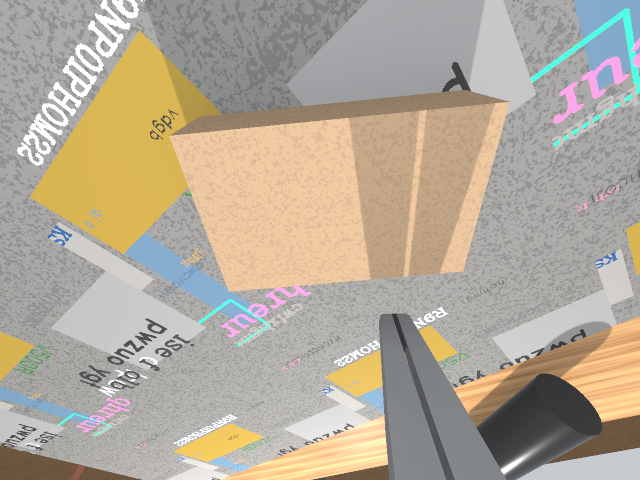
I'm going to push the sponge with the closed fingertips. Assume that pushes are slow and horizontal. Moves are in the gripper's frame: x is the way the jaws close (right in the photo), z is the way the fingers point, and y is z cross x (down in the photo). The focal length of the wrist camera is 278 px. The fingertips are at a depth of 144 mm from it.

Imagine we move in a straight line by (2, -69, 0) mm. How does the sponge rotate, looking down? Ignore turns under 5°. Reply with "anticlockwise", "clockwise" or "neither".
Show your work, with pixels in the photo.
The push goes from (393, 316) to (423, 195).
In the photo, it goes mostly up.
The center of mass is at (338, 198).
The push's line passes right of the center of mass.
Pushing up, right of the center of mass, turns it counterclockwise.
Answer: anticlockwise
